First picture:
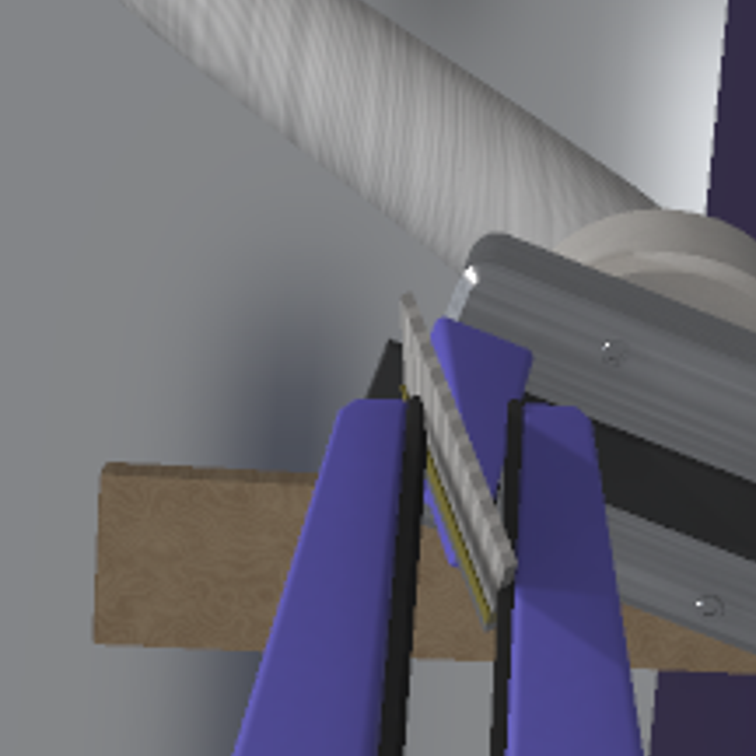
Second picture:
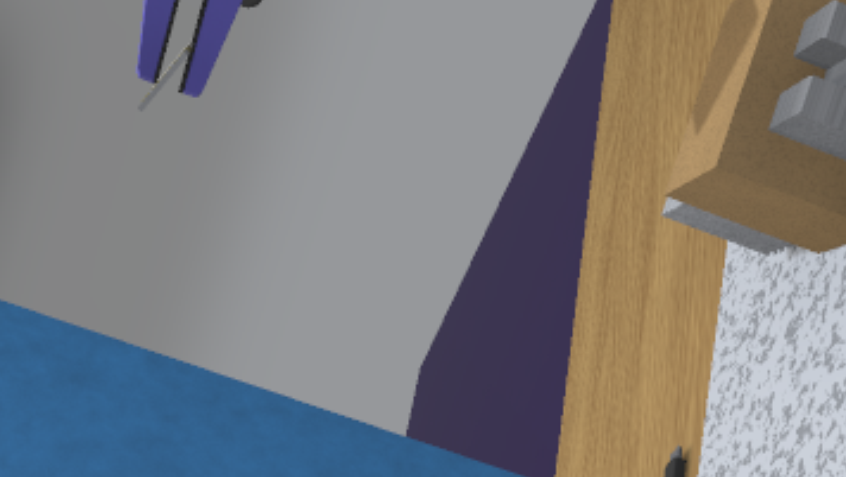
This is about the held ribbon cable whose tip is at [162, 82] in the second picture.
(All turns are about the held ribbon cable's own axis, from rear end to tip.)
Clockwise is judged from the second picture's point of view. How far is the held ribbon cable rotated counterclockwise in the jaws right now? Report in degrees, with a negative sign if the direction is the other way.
-23.6
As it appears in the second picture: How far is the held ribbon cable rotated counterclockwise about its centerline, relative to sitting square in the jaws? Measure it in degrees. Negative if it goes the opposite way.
-23.6
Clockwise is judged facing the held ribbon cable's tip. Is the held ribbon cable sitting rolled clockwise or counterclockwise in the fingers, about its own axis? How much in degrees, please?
clockwise, 23.6 deg
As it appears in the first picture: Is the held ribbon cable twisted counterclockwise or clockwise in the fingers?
counterclockwise
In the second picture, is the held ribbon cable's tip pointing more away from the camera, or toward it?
toward
